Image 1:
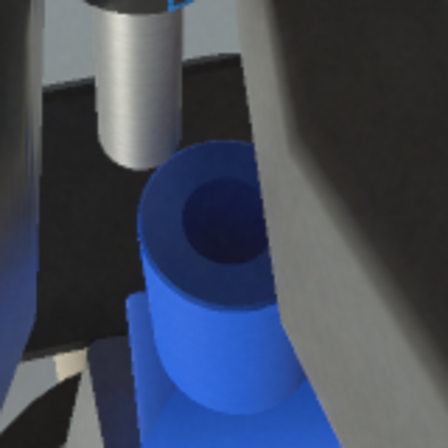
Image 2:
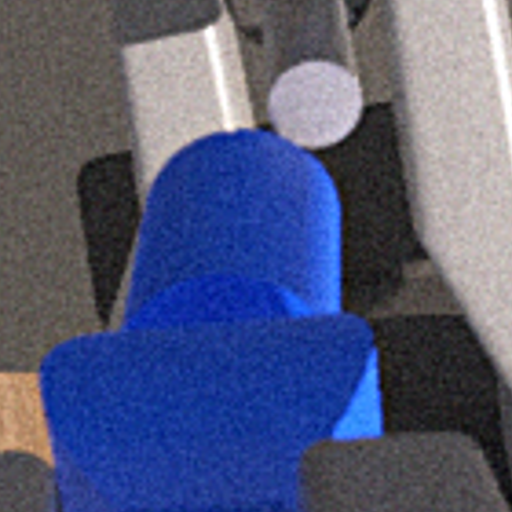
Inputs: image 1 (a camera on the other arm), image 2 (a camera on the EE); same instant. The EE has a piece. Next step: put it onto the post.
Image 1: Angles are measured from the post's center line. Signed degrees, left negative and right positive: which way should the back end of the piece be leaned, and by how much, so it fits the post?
-3°
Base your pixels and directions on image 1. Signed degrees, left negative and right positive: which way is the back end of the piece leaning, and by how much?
+3°
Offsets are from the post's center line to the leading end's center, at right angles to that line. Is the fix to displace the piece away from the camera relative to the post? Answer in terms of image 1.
Yes
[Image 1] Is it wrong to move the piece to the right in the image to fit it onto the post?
Yes
